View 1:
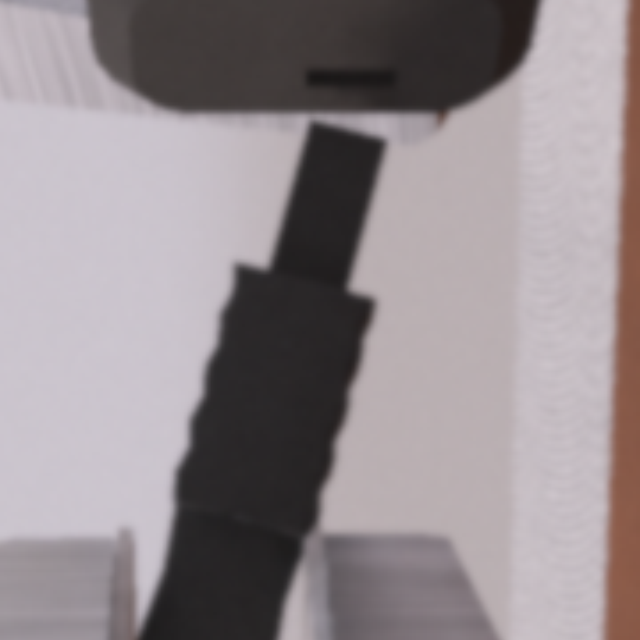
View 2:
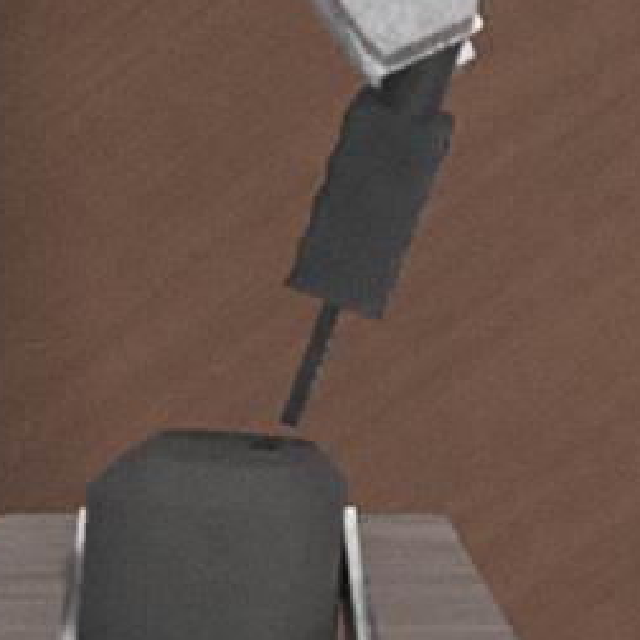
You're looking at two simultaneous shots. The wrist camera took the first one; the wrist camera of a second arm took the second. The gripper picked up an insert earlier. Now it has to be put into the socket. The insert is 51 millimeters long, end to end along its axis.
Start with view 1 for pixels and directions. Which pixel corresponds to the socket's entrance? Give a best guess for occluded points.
(350, 78)
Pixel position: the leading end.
(348, 132)
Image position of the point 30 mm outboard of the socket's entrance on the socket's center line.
(371, 606)
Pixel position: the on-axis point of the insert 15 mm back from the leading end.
(275, 397)
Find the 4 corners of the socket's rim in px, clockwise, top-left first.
(305, 69), (396, 69), (394, 87), (304, 87)
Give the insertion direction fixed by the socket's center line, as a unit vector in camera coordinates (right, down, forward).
[-0.01, -0.86, 0.51]
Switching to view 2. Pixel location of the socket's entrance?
(264, 446)
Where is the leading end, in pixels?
(292, 414)
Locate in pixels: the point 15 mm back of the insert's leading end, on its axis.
(369, 207)
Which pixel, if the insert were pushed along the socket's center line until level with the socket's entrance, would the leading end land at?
(290, 448)
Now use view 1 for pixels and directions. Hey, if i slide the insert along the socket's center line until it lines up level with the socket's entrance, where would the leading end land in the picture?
(347, 97)
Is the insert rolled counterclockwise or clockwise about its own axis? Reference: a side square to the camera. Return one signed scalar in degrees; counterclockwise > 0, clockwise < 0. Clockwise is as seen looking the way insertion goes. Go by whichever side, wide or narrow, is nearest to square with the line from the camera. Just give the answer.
2.5
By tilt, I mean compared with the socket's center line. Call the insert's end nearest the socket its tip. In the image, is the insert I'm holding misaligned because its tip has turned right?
Yes
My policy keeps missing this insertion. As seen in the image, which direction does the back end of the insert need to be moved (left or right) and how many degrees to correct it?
Right, 16.6 degrees
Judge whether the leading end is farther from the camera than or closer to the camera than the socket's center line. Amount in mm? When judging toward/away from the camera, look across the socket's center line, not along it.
2 mm farther
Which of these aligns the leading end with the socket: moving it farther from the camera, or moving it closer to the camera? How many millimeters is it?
2 mm closer
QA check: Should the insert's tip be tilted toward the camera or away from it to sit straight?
The tip should be tilted 15.8° away from the camera.
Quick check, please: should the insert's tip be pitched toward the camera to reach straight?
No
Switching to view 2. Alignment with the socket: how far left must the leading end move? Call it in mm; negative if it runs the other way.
2
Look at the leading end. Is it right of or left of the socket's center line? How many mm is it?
2 mm right
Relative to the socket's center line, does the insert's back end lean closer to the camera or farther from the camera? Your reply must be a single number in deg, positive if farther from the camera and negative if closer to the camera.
-17.4
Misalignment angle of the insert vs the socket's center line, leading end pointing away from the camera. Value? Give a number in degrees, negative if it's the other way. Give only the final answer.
17.4
